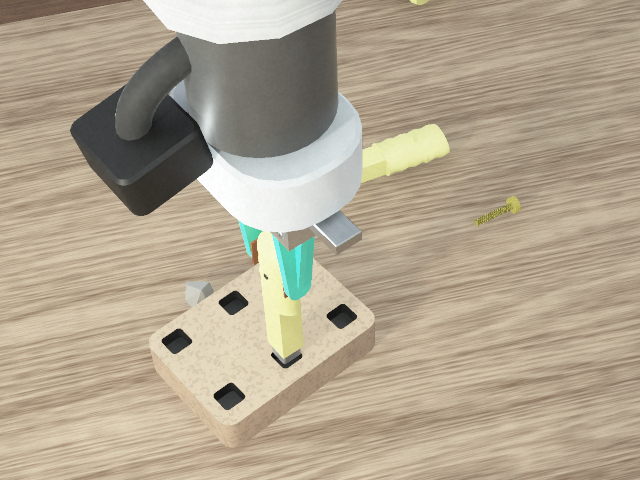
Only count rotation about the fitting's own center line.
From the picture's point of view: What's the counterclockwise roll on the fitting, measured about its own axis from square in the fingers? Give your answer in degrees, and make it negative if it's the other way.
0
